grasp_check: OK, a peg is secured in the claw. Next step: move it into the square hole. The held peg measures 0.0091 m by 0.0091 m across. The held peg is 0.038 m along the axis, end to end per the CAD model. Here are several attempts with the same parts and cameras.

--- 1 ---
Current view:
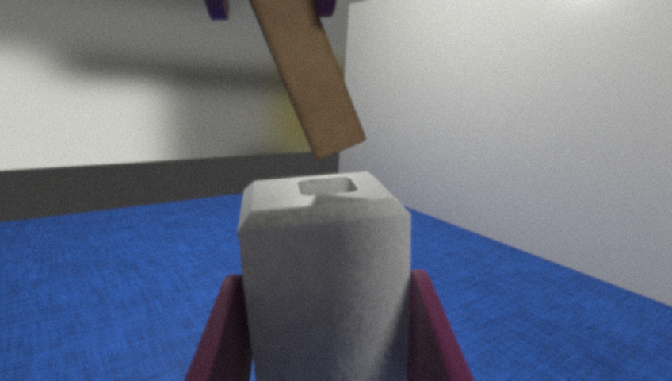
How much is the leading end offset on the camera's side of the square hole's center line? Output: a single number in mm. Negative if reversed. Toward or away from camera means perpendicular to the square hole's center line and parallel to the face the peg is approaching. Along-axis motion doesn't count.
-0.5

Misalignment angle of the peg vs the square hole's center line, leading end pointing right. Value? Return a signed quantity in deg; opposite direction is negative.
+20

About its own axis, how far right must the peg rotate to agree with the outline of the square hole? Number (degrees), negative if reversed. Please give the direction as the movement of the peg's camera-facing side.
+3

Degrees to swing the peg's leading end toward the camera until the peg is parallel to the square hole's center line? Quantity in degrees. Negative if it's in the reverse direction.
-5

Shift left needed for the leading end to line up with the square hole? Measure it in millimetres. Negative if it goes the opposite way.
+2.5

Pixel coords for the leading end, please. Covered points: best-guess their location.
(339, 148)

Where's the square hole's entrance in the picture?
(326, 185)

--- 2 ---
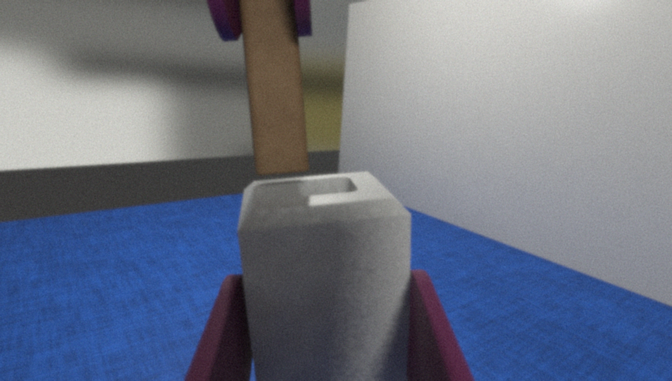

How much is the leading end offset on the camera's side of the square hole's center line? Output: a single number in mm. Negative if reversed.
-2.8

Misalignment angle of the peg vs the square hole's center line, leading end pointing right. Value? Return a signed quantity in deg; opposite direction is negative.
+1

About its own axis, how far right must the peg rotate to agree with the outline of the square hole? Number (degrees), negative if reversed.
-3

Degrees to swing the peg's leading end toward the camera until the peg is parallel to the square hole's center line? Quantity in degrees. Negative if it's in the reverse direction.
-11

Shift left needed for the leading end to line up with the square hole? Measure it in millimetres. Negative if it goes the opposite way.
-7.8

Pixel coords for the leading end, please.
(281, 172)

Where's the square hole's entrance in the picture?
(326, 185)

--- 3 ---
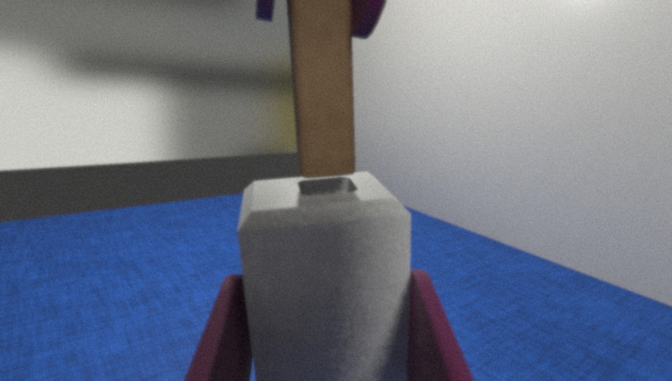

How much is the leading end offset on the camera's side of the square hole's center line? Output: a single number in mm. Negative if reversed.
+0.1

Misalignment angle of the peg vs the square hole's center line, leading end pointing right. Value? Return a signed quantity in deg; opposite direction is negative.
0

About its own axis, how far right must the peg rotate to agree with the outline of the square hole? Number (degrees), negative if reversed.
0

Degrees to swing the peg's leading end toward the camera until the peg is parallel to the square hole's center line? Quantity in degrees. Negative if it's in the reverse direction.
0

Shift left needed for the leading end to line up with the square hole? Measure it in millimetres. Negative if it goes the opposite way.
0.0

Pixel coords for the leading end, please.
(325, 170)

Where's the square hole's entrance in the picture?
(326, 185)

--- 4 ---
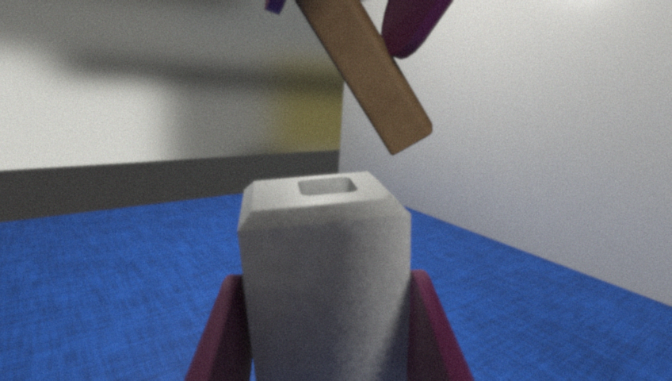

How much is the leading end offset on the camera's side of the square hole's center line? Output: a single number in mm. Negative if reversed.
-12.3

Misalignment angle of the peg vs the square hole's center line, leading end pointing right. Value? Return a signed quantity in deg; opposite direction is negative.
+31

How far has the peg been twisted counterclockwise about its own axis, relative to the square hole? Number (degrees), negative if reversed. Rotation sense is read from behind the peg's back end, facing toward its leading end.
-23

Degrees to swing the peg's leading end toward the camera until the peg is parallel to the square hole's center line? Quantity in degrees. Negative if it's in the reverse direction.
0

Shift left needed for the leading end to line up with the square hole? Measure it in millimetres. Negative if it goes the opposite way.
+15.9

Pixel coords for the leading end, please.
(412, 139)

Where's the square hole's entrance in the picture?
(326, 185)

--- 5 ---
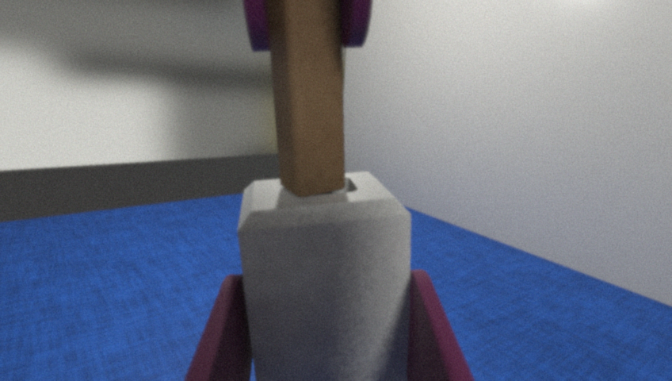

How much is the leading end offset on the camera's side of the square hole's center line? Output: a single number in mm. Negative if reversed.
+0.9

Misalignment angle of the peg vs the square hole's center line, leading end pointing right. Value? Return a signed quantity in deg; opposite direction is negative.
-1

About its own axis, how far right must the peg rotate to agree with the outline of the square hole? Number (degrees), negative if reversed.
-19

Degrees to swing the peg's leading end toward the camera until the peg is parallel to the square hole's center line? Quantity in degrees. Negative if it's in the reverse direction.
+2

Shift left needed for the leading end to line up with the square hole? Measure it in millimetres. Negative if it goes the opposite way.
-2.5

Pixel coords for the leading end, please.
(312, 186)

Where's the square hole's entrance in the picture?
(326, 185)

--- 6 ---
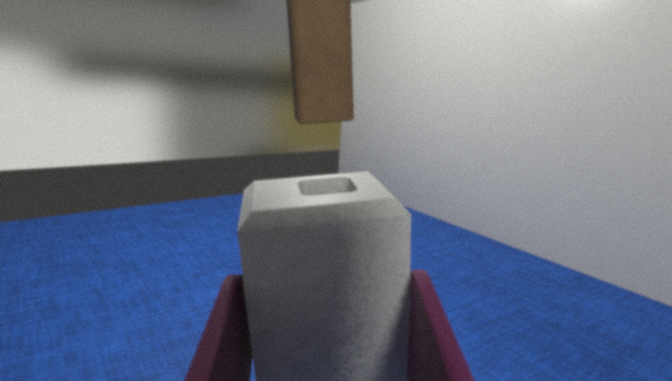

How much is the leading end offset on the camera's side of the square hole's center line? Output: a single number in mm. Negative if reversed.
0.0

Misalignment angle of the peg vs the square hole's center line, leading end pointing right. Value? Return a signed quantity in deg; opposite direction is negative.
0

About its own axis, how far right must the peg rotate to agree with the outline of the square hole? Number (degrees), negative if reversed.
0

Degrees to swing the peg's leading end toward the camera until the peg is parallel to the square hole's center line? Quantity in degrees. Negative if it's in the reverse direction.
0

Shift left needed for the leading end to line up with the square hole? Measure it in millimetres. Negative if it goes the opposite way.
0.0

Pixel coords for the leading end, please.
(323, 119)

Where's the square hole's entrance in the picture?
(326, 185)

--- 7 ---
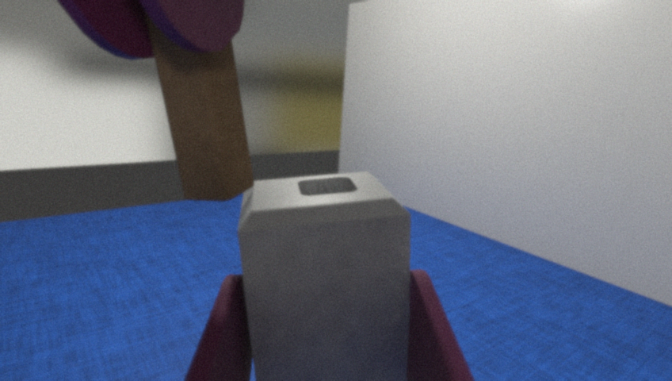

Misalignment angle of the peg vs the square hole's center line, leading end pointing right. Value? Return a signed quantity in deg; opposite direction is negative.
+3

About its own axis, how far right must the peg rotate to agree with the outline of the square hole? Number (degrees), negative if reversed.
+28

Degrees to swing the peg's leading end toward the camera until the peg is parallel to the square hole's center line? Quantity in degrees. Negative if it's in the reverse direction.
0

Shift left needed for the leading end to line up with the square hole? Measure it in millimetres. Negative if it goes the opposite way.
-18.0

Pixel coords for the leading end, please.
(220, 192)

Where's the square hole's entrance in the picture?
(326, 185)

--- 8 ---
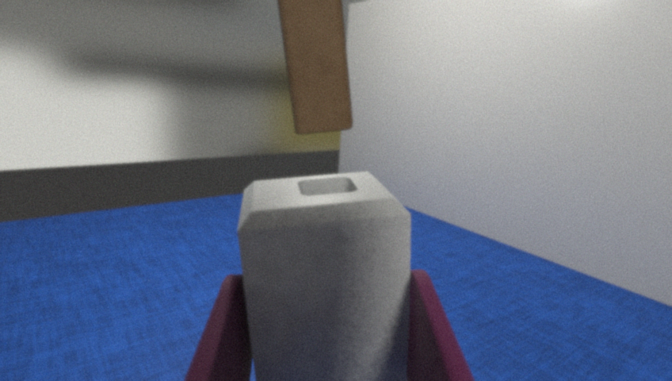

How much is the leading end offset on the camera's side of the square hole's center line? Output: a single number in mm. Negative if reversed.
+1.4

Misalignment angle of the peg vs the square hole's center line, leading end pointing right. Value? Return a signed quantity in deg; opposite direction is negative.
+4

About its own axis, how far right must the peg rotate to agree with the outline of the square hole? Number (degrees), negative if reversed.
+12

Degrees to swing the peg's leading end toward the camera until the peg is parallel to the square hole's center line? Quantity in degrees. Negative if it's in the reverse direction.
0

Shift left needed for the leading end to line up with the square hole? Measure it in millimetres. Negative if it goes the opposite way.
+0.3

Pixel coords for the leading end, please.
(325, 127)

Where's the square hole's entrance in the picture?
(326, 185)
